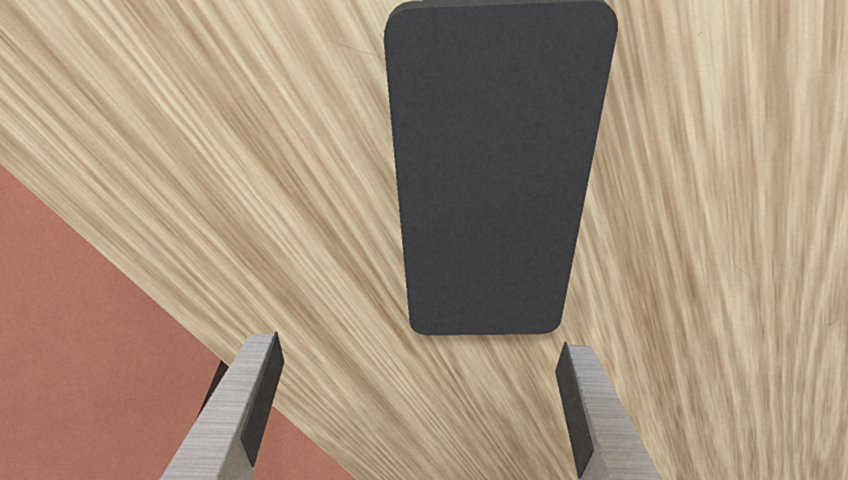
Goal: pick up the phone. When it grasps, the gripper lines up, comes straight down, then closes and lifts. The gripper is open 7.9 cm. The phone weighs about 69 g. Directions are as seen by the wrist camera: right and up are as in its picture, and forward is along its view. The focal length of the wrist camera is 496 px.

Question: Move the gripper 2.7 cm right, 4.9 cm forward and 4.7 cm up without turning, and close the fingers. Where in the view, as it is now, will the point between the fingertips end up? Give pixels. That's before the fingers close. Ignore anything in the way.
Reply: (491, 201)

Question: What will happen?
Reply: It's held firmly, and lifts cleanly.
